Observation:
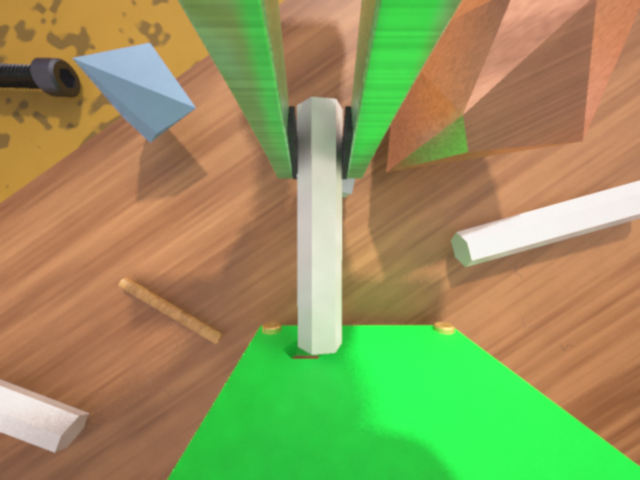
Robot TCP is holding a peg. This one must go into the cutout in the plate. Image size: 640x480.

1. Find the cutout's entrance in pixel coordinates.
x=305, y=349
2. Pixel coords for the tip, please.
x=320, y=344
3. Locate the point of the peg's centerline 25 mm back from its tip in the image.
x=320, y=265
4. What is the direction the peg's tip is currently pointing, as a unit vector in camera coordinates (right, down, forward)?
[0.00, 1.00, 0.05]
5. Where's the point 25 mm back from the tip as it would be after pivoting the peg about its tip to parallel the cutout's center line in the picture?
x=320, y=265
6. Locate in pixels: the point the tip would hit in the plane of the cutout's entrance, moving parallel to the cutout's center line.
x=320, y=349
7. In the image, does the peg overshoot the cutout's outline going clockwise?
No.
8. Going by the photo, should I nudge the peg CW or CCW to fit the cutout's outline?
Nudge it 11° CW.
